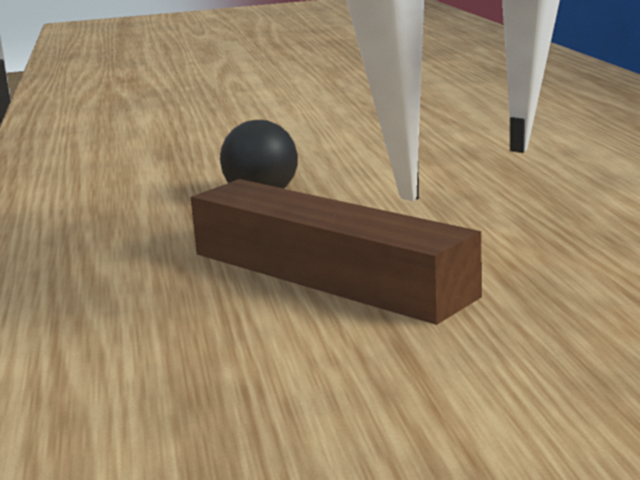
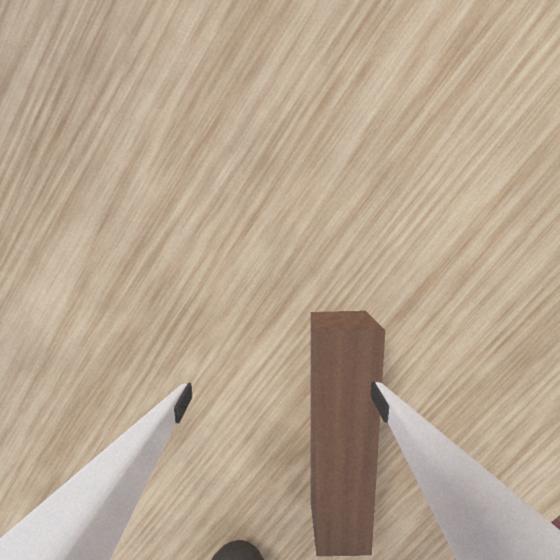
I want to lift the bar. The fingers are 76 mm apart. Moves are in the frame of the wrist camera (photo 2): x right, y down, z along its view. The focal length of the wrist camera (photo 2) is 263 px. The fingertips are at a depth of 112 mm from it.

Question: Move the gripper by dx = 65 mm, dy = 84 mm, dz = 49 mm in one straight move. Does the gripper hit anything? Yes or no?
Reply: Yes

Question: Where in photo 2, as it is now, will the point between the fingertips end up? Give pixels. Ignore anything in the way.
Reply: [387, 493]

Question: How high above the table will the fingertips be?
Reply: 15 mm

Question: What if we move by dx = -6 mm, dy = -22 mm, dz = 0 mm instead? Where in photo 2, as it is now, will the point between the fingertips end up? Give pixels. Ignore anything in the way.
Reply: [267, 338]

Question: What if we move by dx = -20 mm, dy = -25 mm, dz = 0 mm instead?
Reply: [235, 329]
